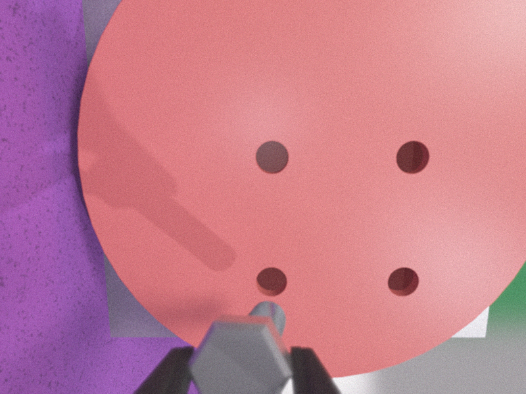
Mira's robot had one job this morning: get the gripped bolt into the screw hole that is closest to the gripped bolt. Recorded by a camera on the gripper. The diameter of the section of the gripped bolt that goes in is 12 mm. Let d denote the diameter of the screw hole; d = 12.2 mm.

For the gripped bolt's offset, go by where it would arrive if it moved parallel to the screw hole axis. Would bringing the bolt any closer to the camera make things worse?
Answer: No

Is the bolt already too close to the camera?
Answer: No

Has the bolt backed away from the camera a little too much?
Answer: Yes

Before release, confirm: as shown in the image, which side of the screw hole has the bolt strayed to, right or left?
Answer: Left

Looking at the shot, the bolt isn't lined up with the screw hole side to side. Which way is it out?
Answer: Left

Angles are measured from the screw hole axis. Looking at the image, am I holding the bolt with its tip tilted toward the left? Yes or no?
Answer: No

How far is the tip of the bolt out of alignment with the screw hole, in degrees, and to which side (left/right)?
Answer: 7 degrees, right

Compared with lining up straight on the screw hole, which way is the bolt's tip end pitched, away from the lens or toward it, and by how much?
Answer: Away from the lens, 17°
